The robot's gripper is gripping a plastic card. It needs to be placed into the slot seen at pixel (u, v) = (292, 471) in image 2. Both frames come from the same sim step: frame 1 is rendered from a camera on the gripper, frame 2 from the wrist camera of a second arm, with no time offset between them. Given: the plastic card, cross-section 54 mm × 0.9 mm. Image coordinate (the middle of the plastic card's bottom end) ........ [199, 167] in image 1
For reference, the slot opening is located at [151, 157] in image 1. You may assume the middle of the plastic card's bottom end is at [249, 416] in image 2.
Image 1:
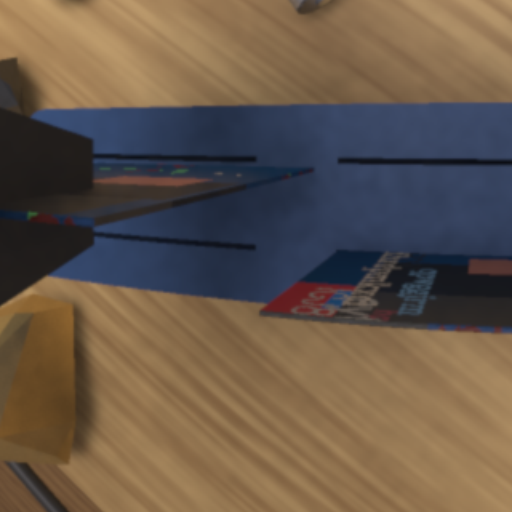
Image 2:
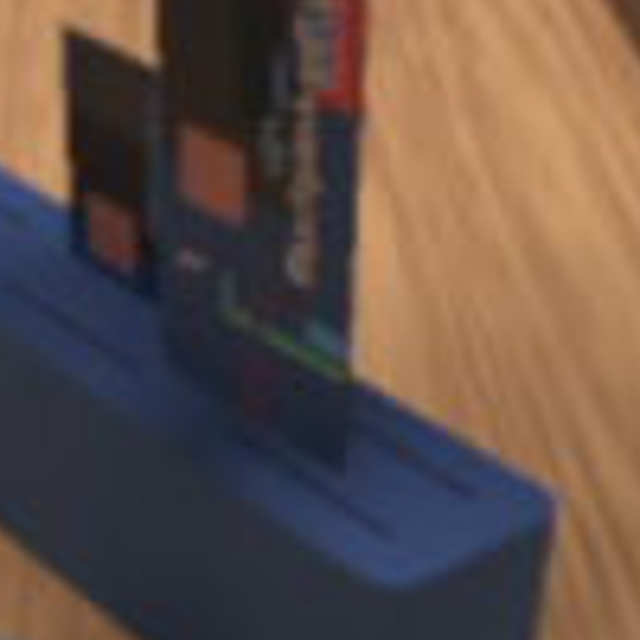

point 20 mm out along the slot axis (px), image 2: [296, 377]
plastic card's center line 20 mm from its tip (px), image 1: [159, 172]
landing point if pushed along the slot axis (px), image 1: [206, 166]
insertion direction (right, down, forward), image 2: [0.00, 0.77, 0.64]
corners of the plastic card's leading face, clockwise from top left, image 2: [166, 366], [169, 365], [340, 471], [337, 472]
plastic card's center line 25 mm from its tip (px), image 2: [251, 296]
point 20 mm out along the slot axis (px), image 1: [106, 160]
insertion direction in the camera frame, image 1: [0.43, 0.00, 0.90]
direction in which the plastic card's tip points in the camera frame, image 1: [0.42, 0.00, 0.91]
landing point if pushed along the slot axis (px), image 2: [249, 435]
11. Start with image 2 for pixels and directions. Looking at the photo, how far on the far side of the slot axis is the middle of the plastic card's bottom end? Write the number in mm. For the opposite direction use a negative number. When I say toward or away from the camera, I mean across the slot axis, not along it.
12
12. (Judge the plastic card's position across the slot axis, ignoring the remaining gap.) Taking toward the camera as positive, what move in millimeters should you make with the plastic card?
12 mm
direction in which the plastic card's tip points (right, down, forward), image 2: [0.01, 0.78, 0.63]
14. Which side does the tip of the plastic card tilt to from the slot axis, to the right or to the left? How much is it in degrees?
right, 0.5°
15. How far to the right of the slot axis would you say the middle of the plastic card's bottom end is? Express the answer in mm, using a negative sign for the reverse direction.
-8
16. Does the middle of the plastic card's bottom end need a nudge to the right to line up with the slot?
yes
